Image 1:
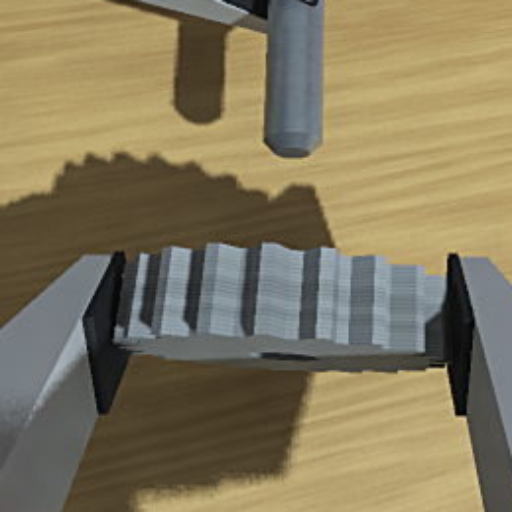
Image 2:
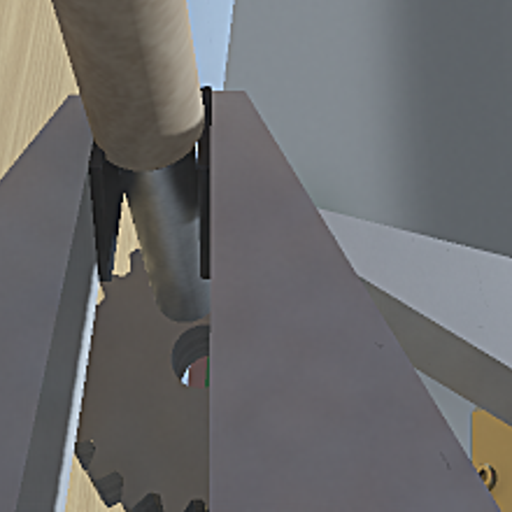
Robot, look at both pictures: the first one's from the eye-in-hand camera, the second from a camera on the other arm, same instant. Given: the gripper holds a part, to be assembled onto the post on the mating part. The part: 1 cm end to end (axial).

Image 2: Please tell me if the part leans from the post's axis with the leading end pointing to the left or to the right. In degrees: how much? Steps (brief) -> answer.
Leading end at [202, 355]
10 mm back along its center line: [211, 386]
If it were straight, that would be at [209, 382]
The difference has a component of 1.5 px to the right
At about 6.51 px/mm, that's 1.5 / 6.51 = 0.2 mm
Its back end leans asin(0.2 / 10) = 1° that way, so its leading end points to the left
Answer: Left, 1°
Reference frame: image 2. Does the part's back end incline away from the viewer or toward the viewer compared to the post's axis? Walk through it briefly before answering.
Leading end at [202, 355]
10 mm back along its center line: [211, 386]
If it were straight, that would be at [209, 382]
The difference has a component of 4.1 px toward the viewer
At about 6.61 px/mm, that's 4.1 / 6.61 = 0.6 mm
Its back end leans asin(0.6 / 10) = 3° that way, so its leading end points away from the viewer
Answer: Toward
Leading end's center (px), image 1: [289, 282]
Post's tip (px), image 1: [292, 153]
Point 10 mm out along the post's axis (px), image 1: [290, 221]
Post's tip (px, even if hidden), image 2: [188, 296]
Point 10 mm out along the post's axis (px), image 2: [196, 329]
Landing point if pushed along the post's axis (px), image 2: [189, 296]
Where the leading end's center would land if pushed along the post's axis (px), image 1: [292, 153]
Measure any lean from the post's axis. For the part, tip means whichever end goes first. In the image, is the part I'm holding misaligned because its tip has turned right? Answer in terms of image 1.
Yes
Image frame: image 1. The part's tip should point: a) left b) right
a
